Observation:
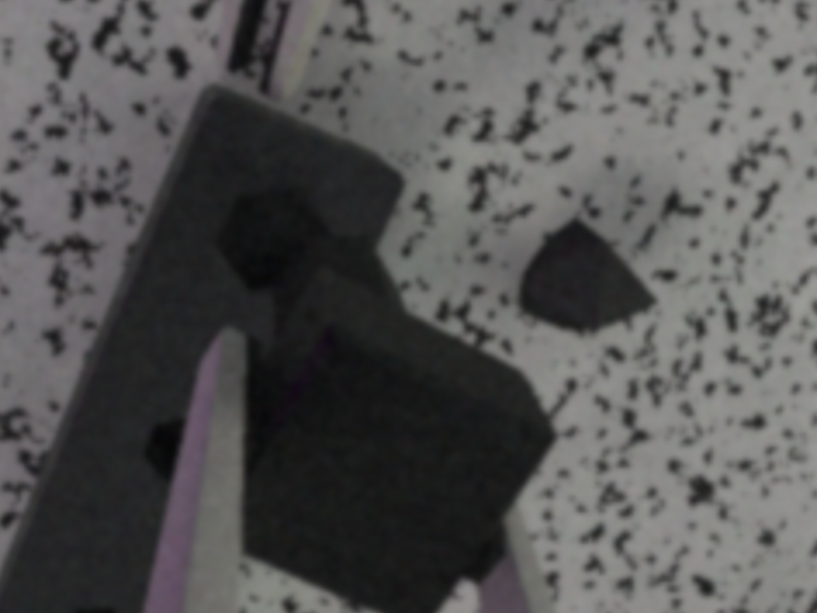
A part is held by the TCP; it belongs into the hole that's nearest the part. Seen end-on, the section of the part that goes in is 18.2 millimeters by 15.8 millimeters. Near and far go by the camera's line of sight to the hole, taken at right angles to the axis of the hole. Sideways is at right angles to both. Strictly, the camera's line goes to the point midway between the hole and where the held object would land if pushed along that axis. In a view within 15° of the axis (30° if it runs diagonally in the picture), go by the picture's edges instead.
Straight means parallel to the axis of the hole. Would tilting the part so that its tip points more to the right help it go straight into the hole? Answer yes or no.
no
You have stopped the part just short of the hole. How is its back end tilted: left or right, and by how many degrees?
Left, 6°
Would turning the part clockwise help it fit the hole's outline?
No.
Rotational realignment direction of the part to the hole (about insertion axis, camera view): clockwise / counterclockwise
counterclockwise
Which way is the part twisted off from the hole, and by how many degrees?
Clockwise, 6°
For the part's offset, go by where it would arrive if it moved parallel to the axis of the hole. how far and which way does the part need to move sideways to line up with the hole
5 mm left
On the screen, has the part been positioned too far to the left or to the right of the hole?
It has been positioned too far to the right.
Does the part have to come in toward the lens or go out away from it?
in
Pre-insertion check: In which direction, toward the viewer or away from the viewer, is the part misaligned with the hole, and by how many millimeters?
Away from the viewer, 3 mm
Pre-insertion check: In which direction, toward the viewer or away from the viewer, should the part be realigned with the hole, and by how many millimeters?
Toward the viewer, 3 mm
